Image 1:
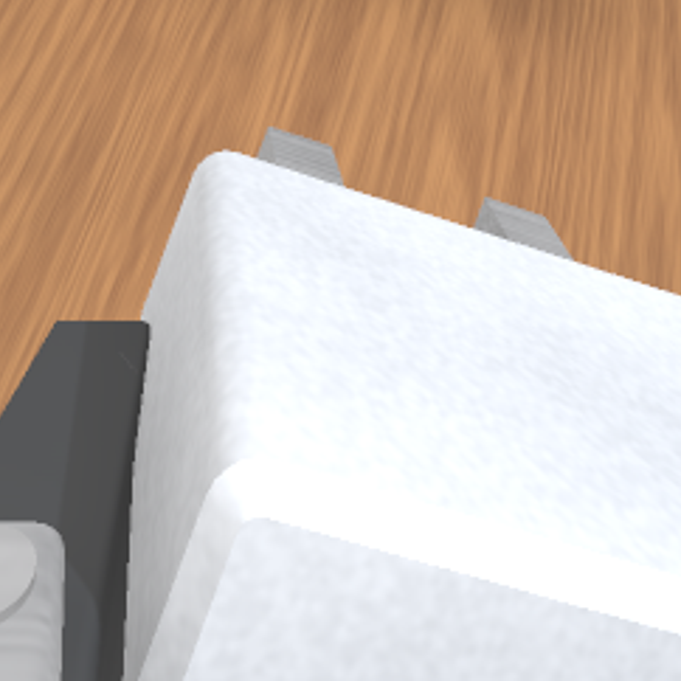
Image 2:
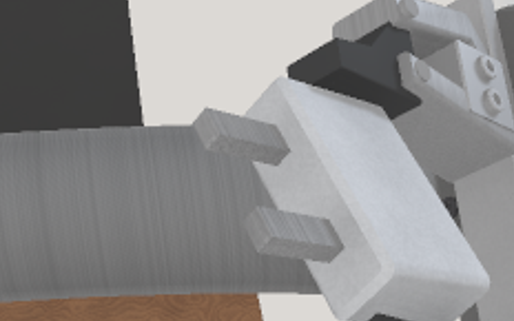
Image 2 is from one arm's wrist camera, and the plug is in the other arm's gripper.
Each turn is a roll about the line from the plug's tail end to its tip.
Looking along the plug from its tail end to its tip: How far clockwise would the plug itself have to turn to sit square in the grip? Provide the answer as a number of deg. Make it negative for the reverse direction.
-19
